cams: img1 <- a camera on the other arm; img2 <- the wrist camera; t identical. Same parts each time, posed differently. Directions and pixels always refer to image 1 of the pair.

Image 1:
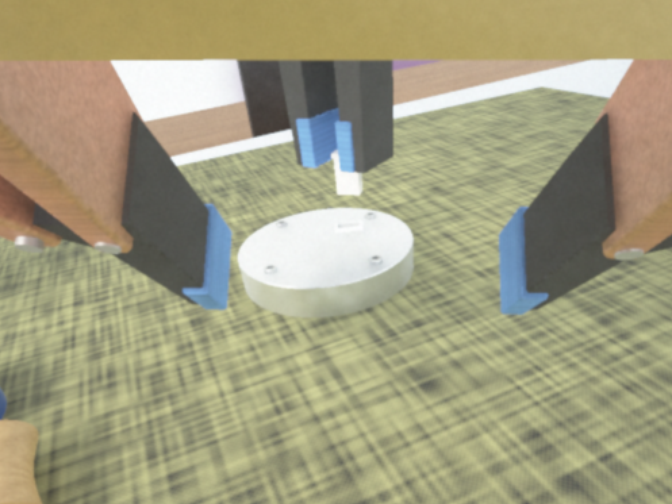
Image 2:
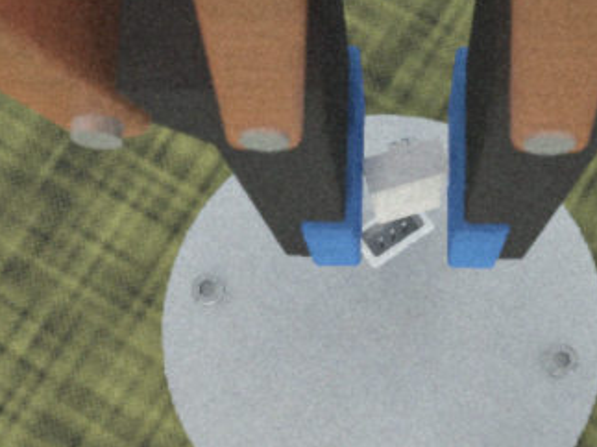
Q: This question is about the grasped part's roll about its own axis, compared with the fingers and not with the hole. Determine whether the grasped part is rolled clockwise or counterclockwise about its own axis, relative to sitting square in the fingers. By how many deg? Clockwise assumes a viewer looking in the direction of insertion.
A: 18 deg counterclockwise
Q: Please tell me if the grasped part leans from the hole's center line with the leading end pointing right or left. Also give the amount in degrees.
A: 0 deg
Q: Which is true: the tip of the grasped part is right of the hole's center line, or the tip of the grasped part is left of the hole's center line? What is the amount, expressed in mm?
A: 2.0 mm right
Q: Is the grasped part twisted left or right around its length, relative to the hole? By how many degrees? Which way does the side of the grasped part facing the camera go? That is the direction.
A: 18 deg left
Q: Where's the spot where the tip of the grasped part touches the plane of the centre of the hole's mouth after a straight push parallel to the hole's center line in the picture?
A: (353, 225)
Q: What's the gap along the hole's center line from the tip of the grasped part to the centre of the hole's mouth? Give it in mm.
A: 15.5 mm

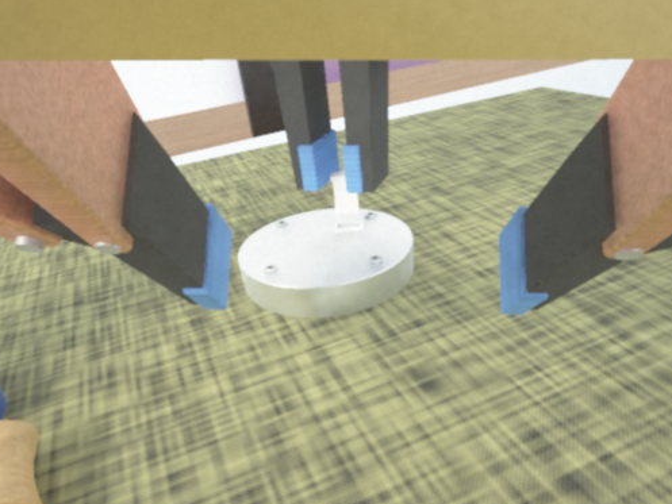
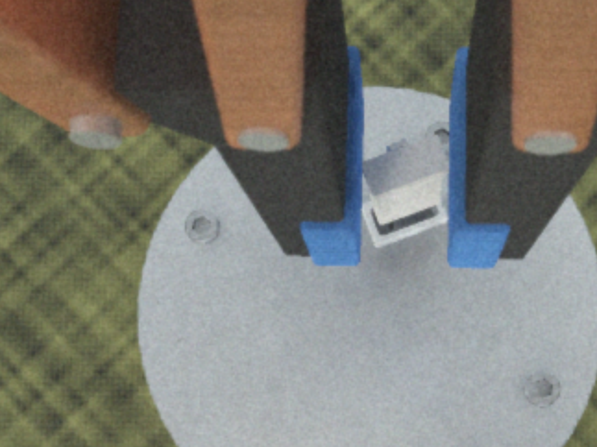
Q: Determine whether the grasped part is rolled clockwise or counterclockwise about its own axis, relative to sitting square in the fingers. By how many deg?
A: 22 deg counterclockwise
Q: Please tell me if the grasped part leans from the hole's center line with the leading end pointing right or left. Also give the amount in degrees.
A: 0 deg
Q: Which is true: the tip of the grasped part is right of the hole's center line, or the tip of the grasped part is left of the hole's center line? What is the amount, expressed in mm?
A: 0.0 mm
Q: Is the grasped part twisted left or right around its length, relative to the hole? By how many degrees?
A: 0 deg
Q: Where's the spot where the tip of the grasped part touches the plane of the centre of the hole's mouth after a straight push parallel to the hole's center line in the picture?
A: (348, 225)
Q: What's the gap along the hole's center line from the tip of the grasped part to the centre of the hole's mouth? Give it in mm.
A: 6.4 mm

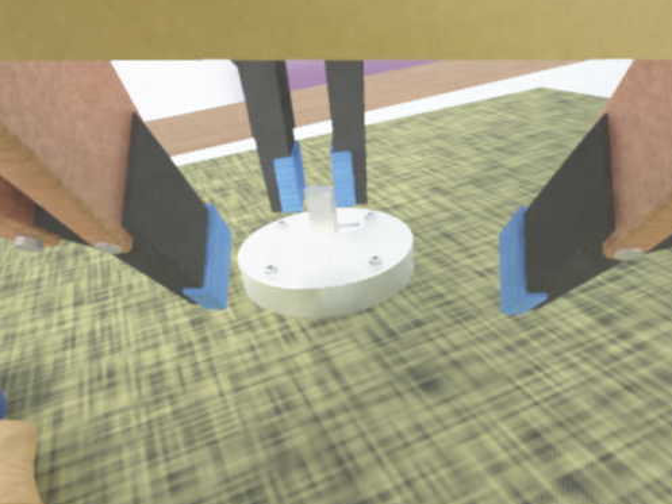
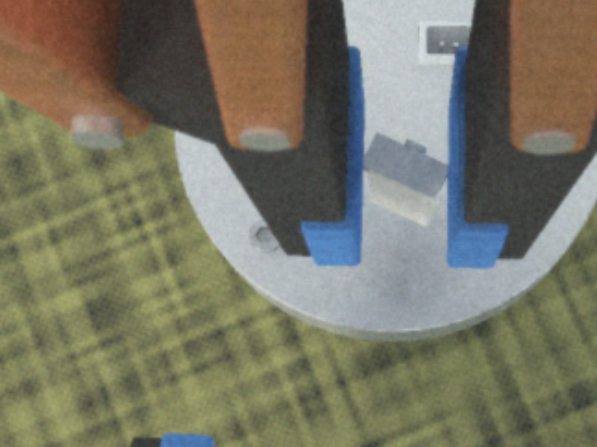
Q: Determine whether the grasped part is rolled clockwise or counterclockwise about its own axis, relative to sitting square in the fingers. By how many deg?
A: 25 deg clockwise
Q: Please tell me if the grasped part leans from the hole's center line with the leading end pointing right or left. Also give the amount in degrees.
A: 0 deg
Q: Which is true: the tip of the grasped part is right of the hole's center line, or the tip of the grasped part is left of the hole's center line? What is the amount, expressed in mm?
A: 10.5 mm left
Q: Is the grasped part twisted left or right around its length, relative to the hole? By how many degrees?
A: 25 deg left
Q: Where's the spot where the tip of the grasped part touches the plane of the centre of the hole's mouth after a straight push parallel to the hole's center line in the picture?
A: (328, 259)
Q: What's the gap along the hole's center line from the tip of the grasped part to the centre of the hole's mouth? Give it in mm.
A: 11.9 mm

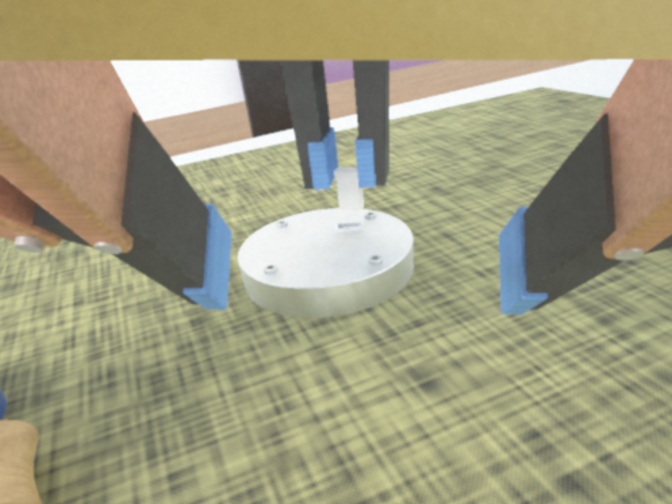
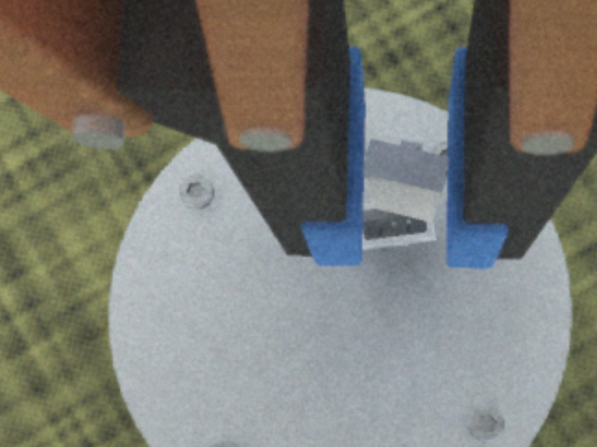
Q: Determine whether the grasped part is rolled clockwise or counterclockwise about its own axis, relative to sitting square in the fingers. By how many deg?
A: 13 deg clockwise
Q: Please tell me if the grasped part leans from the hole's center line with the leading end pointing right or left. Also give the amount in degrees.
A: 0 deg
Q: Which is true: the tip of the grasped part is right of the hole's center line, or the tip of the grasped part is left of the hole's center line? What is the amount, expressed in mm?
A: 2.0 mm right
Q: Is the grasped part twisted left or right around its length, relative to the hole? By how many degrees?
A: 22 deg left
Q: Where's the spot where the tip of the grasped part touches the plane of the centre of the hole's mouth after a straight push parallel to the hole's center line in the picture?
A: (353, 223)
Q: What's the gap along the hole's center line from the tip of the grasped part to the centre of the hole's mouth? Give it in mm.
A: 7.4 mm

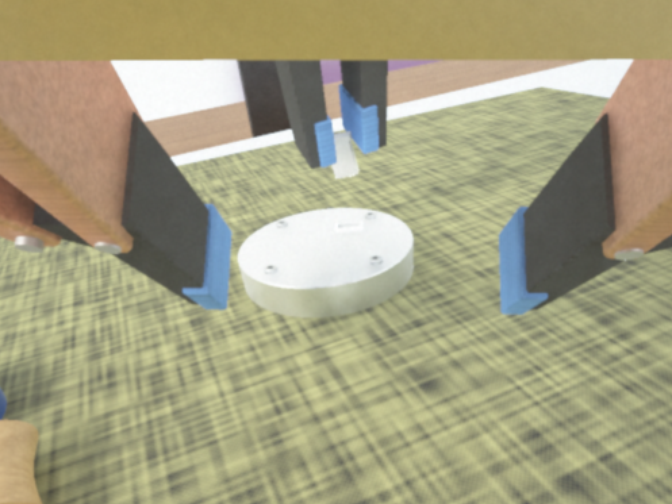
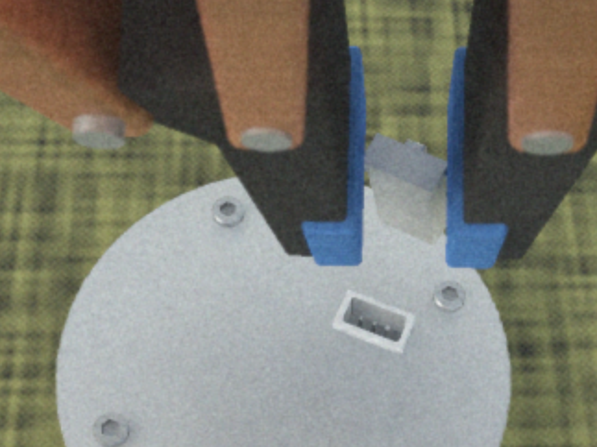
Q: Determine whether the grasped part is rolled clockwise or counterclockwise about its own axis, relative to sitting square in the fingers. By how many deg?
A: 28 deg clockwise
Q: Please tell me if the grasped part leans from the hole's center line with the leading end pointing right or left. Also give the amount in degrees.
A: 10 deg right
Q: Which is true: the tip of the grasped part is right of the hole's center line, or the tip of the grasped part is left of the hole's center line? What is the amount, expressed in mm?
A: 1.6 mm right
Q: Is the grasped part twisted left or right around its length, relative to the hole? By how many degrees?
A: 8 deg left
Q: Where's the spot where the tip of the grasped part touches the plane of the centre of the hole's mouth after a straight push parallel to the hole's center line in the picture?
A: (351, 217)
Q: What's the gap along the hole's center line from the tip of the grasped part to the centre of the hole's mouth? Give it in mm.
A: 20.5 mm

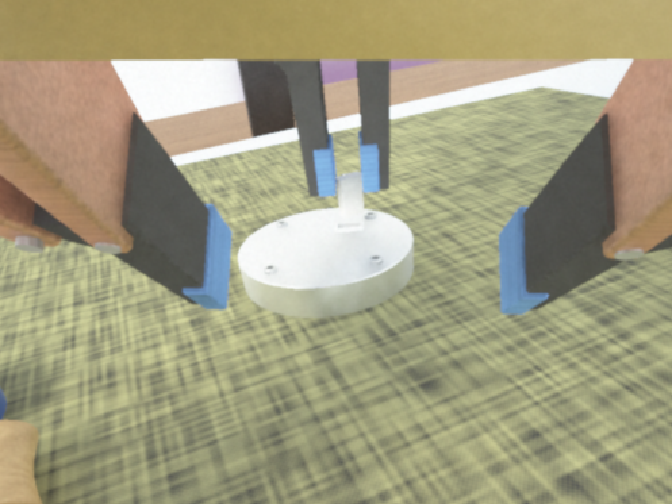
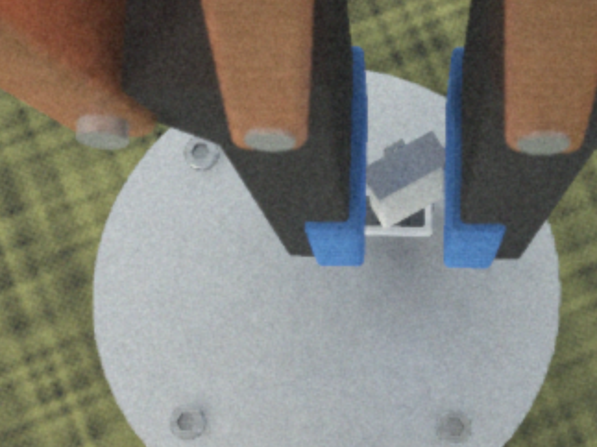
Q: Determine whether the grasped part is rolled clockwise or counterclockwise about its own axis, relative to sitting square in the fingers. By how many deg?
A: 30 deg counterclockwise
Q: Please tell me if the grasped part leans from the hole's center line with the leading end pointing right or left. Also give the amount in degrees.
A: 0 deg
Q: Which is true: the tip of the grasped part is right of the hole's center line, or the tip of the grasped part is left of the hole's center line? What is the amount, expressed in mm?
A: 2.0 mm right
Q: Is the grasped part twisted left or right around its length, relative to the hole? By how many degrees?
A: 30 deg right
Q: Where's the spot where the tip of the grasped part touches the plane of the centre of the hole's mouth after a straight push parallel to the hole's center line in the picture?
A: (353, 224)
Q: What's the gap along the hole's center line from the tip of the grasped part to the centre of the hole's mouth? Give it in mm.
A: 5.1 mm
